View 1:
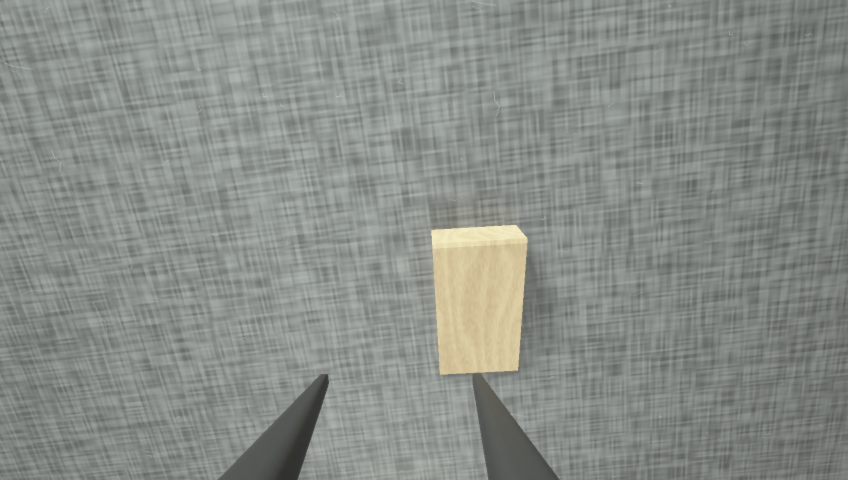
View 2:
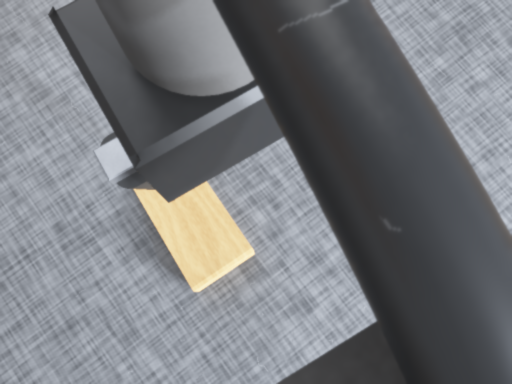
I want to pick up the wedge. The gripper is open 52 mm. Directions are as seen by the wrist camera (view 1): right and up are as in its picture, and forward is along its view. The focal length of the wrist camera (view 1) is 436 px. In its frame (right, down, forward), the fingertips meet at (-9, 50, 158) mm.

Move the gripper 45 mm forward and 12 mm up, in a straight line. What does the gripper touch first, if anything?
The wedge

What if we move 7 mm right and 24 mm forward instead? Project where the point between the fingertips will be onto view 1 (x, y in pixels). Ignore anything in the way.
(420, 360)

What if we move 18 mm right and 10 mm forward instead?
(447, 370)
